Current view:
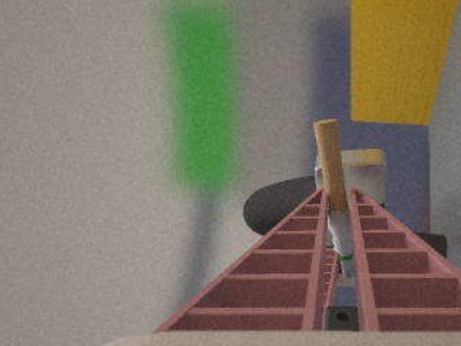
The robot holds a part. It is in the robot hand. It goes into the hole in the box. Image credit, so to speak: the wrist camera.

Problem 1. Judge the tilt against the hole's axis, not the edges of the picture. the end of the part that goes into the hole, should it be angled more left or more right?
left
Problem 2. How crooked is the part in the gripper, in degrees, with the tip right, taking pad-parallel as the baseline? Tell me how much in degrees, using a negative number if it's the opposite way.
+7
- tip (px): (348, 274)
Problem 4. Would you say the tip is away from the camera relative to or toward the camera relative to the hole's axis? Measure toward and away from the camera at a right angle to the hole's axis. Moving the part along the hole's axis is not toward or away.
away
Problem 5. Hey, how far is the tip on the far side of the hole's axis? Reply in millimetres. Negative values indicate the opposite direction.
+2.4
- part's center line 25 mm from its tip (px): (338, 210)
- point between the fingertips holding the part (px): (338, 201)
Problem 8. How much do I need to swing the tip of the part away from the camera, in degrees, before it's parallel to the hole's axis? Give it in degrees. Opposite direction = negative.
0
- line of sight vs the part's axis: 57°
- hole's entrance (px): (342, 316)
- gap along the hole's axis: 16.6 mm
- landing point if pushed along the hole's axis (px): (348, 312)
